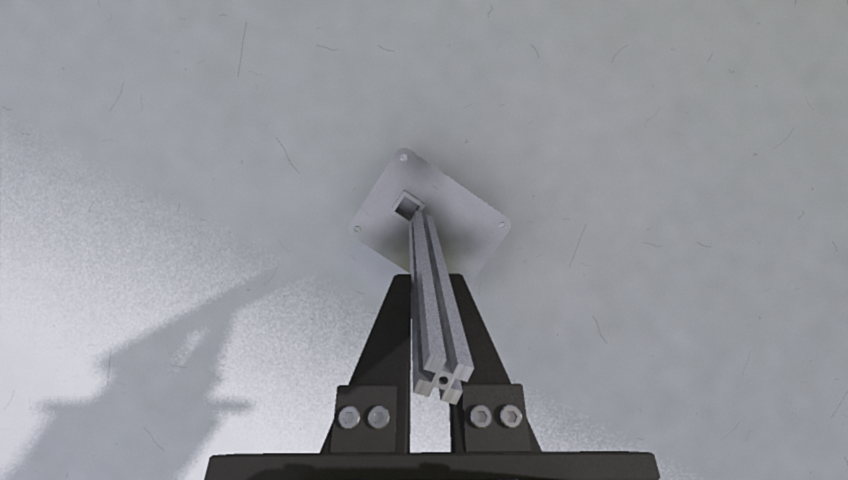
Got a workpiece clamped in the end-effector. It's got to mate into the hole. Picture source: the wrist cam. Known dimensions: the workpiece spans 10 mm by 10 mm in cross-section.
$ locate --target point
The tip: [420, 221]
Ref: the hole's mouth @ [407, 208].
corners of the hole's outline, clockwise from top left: [404, 195], [420, 206], [409, 221], [394, 211]
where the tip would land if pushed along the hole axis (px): [420, 218]
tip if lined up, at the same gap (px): [406, 211]
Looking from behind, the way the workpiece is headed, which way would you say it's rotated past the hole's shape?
Counterclockwise.
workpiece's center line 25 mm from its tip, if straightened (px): [420, 231]
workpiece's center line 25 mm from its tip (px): [422, 235]
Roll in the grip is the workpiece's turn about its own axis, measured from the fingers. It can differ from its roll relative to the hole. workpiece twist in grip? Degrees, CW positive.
+22°
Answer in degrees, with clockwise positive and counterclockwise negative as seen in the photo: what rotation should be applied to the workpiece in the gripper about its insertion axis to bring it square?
-22°
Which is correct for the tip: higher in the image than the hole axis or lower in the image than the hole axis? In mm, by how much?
5.8 mm lower
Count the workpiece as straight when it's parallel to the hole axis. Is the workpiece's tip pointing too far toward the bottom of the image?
No
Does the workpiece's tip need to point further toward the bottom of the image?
Yes
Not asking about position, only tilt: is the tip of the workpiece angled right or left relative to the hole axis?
left
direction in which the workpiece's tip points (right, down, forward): [-0.05, -0.31, 0.95]
